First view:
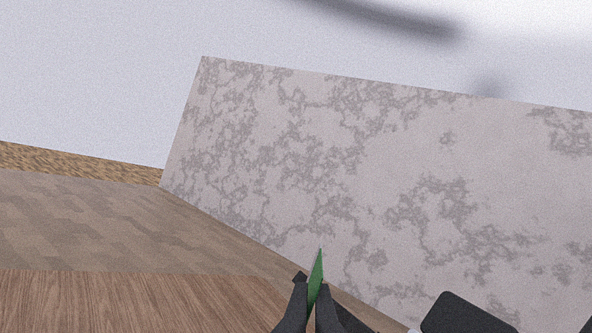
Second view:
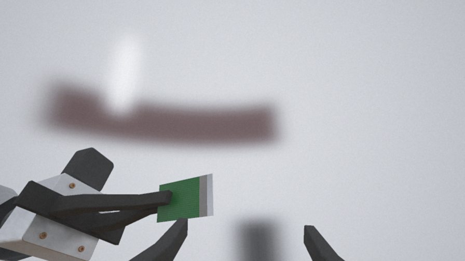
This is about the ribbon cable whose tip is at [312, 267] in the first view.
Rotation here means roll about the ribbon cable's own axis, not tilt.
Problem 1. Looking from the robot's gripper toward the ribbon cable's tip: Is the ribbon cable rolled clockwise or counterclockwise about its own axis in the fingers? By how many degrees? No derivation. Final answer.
17° clockwise
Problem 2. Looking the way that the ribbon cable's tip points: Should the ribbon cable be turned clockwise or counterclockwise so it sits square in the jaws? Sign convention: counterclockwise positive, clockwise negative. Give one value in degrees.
17
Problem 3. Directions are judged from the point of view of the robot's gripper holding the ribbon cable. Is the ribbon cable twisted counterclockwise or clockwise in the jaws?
clockwise
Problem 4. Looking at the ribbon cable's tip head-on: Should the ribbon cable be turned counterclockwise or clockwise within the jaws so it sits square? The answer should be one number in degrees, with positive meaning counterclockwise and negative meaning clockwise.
-17
